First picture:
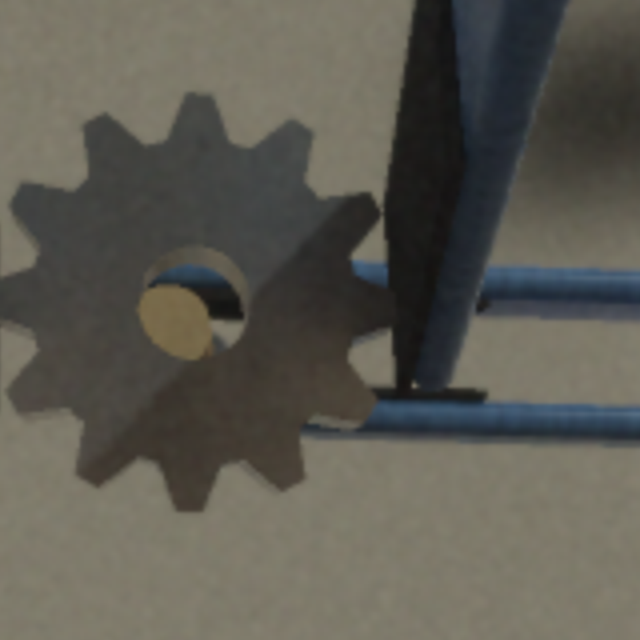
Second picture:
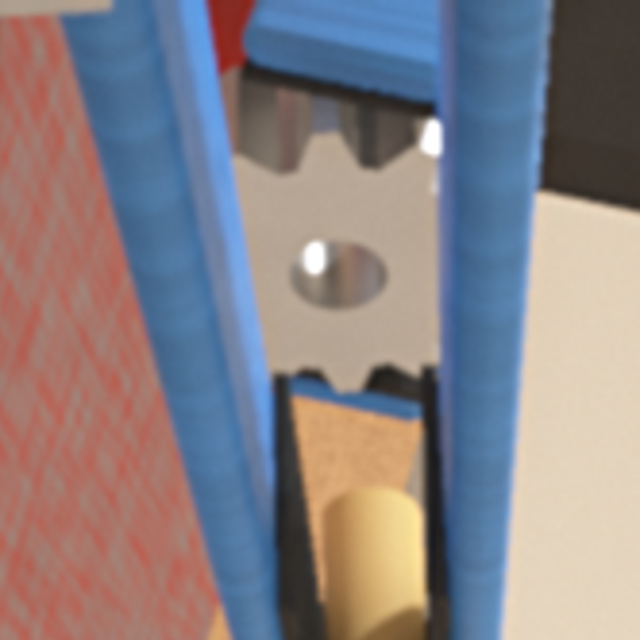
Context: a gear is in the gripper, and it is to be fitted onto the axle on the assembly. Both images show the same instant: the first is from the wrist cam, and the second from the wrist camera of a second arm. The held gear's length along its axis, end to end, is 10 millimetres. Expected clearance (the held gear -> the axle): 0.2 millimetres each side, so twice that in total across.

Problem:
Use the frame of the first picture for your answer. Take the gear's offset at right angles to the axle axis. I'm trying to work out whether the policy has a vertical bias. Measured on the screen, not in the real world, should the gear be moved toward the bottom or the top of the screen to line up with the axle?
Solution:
Top

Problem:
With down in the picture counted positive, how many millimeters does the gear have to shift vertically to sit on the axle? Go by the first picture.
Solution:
-2 mm

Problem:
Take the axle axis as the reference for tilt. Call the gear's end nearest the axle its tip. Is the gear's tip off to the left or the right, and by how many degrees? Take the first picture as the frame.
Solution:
The left, 3°

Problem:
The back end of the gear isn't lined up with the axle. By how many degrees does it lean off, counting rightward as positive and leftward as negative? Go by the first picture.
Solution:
+3°

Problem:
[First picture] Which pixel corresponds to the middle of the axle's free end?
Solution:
x=167, y=328

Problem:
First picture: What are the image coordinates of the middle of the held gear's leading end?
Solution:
x=190, y=317

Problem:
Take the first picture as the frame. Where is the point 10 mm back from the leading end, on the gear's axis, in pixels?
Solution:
x=194, y=303

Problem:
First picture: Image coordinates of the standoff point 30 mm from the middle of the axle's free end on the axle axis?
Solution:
x=154, y=289

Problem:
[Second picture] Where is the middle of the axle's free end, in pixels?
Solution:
x=370, y=517

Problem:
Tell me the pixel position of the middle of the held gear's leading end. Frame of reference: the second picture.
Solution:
x=338, y=276

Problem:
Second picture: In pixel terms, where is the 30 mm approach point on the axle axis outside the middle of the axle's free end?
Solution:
x=359, y=274

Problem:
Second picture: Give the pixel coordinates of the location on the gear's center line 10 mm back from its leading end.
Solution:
x=335, y=196

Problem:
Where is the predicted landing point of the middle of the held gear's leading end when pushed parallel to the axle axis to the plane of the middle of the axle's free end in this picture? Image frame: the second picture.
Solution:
x=346, y=498

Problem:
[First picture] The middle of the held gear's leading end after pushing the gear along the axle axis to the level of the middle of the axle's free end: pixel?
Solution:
x=197, y=348
